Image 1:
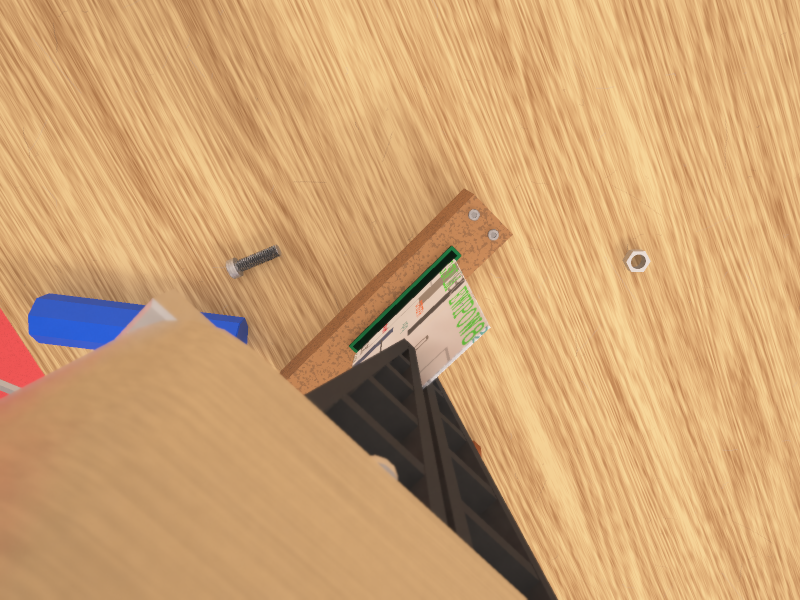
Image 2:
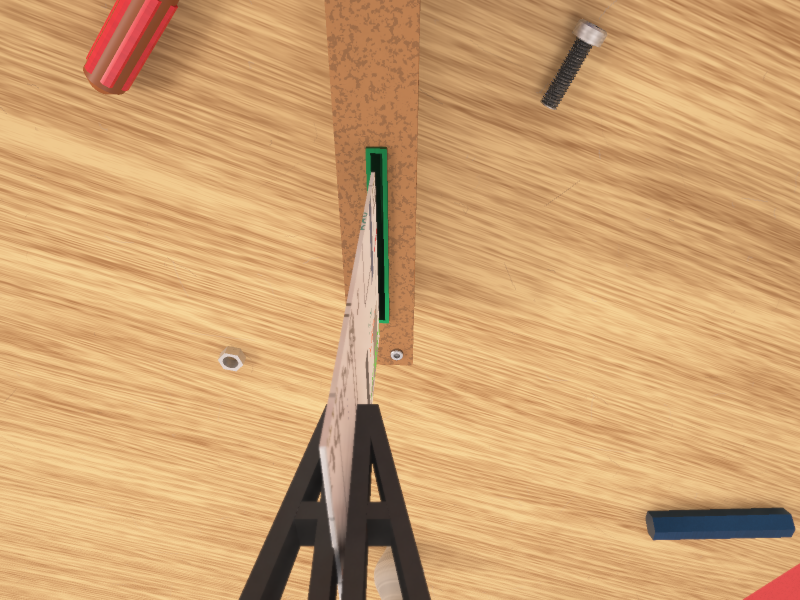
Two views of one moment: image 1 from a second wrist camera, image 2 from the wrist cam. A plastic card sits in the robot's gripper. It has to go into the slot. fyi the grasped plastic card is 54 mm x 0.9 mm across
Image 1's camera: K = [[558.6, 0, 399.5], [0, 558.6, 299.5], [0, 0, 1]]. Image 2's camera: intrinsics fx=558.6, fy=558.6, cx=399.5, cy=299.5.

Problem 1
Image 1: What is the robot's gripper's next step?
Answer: It's lined up and straight, so guide it straight in.
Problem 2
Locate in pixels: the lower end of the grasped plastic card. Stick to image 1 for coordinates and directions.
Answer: [404, 308]
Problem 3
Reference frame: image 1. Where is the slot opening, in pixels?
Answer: [404, 302]
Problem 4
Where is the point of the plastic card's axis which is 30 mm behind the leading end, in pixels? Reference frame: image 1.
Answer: [404, 332]
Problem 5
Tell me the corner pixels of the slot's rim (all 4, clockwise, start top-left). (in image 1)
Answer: [352, 346], [451, 250], [457, 255], [358, 351]
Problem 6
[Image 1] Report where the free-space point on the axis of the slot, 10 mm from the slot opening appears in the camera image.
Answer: [403, 308]
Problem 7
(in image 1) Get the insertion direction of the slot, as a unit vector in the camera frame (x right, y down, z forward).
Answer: [0.01, -0.25, 0.97]
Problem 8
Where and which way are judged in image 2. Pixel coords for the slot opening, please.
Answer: [378, 245]
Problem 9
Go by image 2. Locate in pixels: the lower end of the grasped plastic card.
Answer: [375, 262]
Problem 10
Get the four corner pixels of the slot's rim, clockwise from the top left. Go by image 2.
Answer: [370, 153], [382, 153], [385, 320], [375, 320]
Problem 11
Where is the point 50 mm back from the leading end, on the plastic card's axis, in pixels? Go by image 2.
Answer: [358, 391]
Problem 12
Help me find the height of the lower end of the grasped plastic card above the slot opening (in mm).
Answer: 9 mm
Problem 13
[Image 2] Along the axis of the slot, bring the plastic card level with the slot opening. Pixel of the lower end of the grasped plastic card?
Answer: [378, 245]
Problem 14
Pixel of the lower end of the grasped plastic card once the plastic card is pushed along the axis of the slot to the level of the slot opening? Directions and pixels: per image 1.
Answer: [404, 302]
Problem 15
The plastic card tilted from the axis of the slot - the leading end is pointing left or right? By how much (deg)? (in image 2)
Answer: 0°
